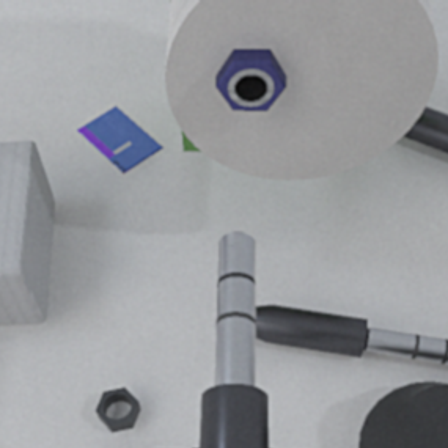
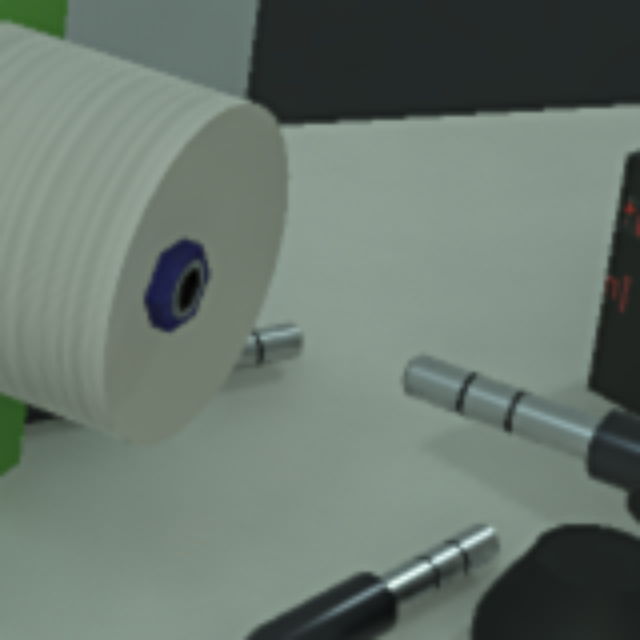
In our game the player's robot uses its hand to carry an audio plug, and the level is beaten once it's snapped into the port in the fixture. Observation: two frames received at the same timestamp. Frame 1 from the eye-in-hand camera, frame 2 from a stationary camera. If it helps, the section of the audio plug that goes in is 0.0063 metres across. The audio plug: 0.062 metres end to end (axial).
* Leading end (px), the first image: (237, 239)
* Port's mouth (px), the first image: (251, 88)
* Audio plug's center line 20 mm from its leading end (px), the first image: (235, 340)
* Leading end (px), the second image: (409, 372)
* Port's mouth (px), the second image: (188, 289)
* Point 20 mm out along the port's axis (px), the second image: (308, 333)
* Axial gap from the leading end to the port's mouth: 37 mm
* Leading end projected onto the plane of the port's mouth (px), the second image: (181, 289)
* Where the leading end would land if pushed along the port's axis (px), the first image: (239, 84)
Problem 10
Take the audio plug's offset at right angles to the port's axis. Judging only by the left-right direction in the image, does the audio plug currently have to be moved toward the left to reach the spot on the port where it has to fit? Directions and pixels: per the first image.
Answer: No
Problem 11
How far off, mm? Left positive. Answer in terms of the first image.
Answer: 2 mm
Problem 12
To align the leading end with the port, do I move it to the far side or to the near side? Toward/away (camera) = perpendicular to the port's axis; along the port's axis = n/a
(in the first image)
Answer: Far side
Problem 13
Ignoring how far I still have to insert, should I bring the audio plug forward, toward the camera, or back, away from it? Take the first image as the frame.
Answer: I should bring it back.
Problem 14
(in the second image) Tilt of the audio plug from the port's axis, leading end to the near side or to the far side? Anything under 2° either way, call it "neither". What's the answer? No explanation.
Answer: neither
